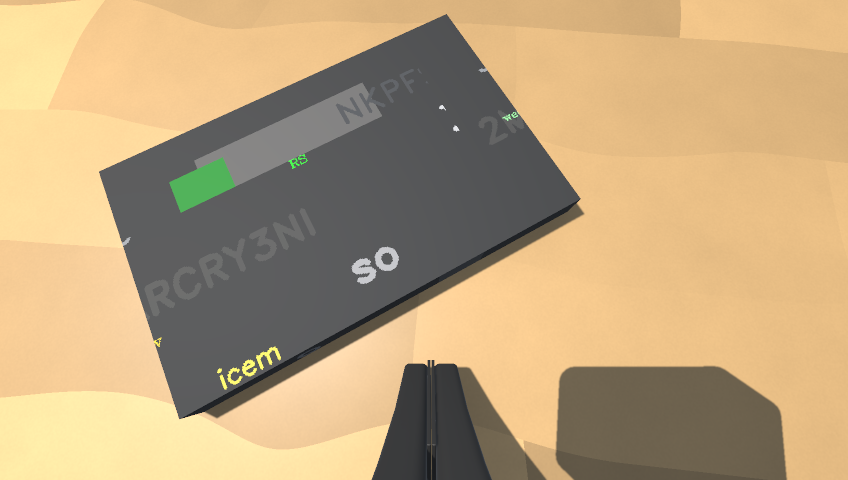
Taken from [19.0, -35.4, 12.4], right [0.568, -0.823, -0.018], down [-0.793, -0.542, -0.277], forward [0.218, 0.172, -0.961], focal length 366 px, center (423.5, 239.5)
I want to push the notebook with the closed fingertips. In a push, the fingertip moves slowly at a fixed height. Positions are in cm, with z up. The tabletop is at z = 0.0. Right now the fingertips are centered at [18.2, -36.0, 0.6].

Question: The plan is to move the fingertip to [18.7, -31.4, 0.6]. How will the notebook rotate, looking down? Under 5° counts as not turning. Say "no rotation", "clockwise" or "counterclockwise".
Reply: clockwise

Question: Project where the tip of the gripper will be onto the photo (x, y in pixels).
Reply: [326, 281]
